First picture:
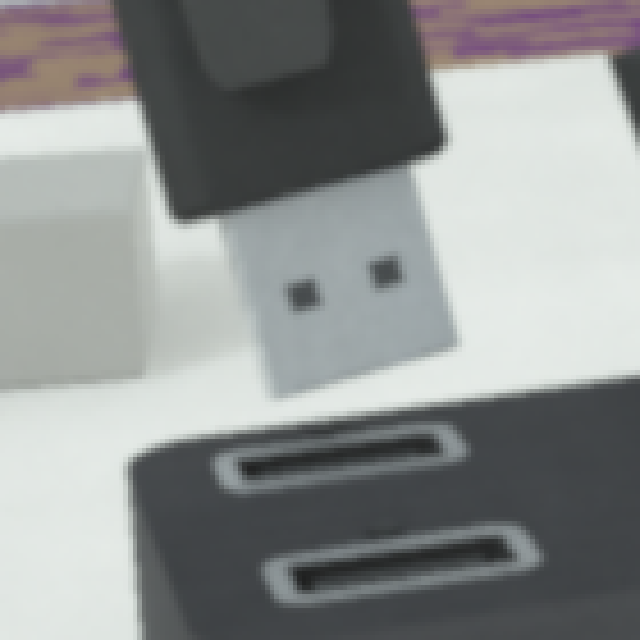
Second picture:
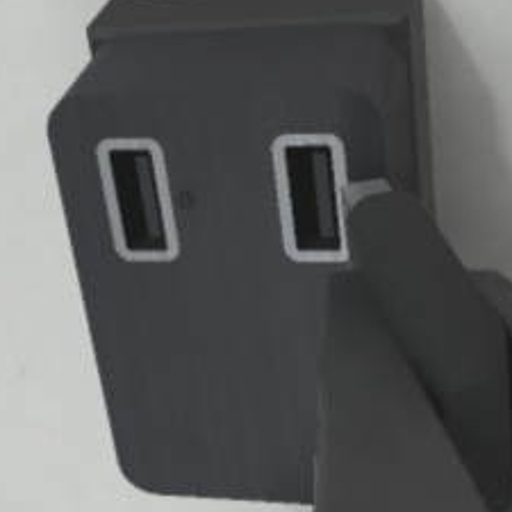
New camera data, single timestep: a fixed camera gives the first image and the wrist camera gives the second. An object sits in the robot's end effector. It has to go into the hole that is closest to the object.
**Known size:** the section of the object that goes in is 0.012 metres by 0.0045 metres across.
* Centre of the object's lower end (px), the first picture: (364, 375)
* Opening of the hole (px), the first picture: (340, 457)
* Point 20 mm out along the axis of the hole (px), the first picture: (318, 136)
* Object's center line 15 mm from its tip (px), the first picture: (300, 142)
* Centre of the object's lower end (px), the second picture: (367, 237)
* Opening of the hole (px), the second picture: (313, 199)
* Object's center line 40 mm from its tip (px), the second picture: (463, 421)
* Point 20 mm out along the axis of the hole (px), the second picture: (272, 304)
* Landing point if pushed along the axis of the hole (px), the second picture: (372, 222)
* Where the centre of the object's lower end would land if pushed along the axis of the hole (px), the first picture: (367, 421)
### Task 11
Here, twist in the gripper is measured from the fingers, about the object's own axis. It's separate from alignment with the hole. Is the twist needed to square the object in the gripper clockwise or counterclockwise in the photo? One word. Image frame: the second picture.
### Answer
clockwise
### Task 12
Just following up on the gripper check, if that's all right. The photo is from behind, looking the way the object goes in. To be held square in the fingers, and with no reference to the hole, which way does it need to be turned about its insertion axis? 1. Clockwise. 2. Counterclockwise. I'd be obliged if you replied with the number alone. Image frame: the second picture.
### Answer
1
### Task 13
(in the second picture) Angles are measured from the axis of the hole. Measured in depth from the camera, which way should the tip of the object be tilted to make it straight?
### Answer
Toward the camera
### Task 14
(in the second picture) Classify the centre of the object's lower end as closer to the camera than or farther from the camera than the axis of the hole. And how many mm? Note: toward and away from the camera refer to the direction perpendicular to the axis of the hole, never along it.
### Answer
Farther, 0.4 mm
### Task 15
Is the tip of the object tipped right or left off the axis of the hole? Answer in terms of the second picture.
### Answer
Left
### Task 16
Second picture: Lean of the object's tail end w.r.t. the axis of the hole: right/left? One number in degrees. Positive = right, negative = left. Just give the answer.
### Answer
15
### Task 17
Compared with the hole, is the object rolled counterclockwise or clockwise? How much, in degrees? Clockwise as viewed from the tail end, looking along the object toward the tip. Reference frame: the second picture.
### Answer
Counterclockwise, 1 degree
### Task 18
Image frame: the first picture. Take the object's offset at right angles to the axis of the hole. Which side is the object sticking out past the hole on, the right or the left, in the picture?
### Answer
right
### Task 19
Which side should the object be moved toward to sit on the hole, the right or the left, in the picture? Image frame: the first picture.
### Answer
left
